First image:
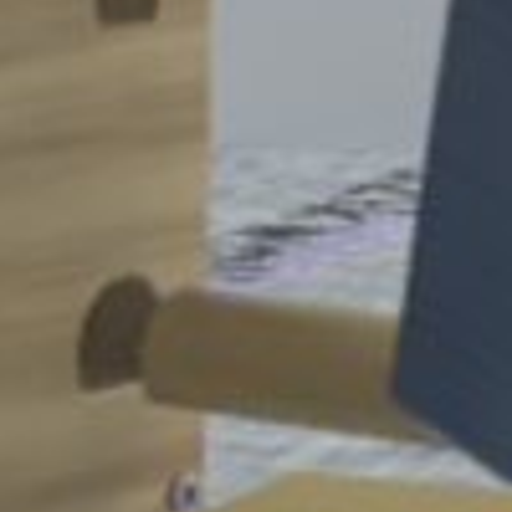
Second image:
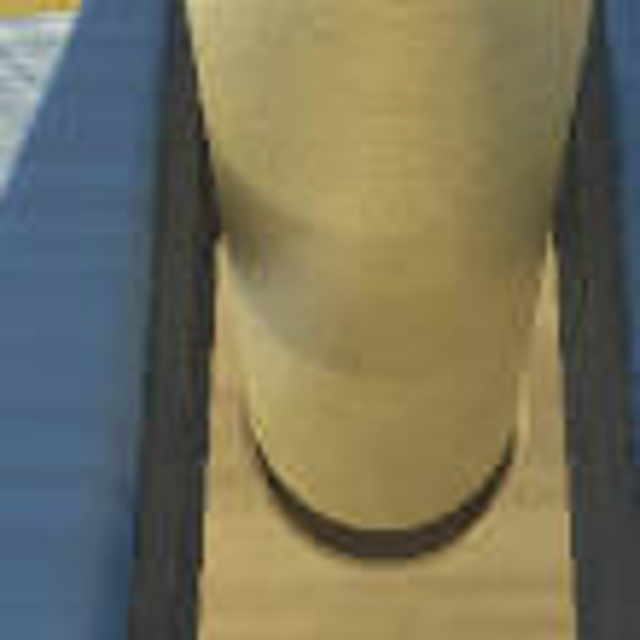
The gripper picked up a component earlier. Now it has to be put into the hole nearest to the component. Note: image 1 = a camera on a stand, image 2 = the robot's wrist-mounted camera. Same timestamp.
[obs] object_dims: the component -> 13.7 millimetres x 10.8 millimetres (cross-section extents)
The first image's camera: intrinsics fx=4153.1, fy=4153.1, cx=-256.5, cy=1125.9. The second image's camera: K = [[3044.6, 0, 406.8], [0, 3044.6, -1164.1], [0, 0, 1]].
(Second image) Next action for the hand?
It's lined up and straight, so slide it straight in.

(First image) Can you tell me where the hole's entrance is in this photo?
[125, 347]

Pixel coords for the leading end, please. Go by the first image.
[180, 355]

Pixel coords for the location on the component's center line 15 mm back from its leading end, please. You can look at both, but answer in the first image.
[300, 372]

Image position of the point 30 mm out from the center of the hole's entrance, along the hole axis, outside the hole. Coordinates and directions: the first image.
[364, 382]

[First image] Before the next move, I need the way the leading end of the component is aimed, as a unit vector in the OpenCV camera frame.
[-0.70, -0.24, 0.67]

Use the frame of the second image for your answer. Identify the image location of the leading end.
[383, 377]

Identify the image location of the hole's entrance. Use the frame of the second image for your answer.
[385, 407]

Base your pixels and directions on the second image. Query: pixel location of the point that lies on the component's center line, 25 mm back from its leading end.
[385, 253]

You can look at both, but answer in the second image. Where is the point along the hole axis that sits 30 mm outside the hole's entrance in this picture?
[387, 266]

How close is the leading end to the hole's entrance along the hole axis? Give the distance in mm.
7.1 mm

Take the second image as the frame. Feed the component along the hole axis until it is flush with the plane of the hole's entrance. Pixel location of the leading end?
[383, 407]

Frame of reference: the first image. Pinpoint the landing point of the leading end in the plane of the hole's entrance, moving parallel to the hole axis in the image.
[126, 347]
